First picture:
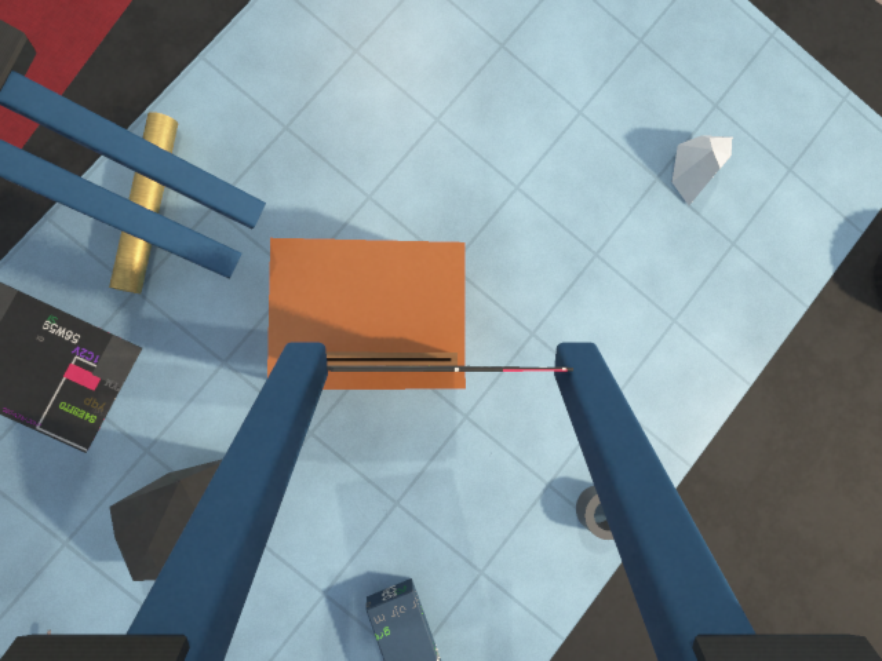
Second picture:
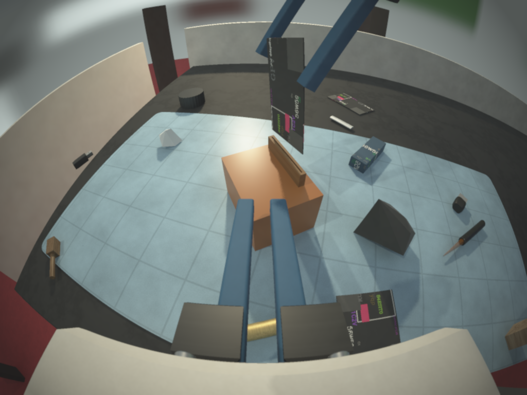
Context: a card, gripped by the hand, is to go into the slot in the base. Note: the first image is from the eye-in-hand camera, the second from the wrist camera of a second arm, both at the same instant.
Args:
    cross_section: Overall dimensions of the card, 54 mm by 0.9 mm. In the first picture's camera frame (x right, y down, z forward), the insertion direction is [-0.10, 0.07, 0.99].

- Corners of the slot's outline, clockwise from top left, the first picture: (311, 357), (449, 358), (449, 361), (311, 361)
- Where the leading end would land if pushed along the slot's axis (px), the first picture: (394, 367)
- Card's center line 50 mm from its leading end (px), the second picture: (284, 83)
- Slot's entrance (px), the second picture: (285, 152)
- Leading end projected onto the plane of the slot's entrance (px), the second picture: (285, 148)

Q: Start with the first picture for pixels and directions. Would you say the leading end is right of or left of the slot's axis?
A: Right

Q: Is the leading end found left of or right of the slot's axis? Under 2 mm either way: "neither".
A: Right
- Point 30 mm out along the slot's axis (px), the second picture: (287, 122)

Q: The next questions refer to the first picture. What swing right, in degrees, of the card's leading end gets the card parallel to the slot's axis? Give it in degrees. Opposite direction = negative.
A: +9

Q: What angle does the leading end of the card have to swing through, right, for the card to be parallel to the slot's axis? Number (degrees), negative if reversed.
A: +9
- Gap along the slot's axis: 8.7 mm
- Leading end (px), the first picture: (395, 367)
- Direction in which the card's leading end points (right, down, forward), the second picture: [0.07, 0.76, 0.65]
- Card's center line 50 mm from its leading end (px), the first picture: (424, 368)
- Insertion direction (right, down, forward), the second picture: [0.01, 0.66, 0.75]
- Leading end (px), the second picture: (286, 140)

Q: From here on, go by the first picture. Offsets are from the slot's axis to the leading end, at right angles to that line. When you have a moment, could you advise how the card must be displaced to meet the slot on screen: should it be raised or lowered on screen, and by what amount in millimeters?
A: Raised, 2.8 mm

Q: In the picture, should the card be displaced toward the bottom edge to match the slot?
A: No
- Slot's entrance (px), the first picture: (380, 359)
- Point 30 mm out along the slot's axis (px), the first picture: (379, 358)
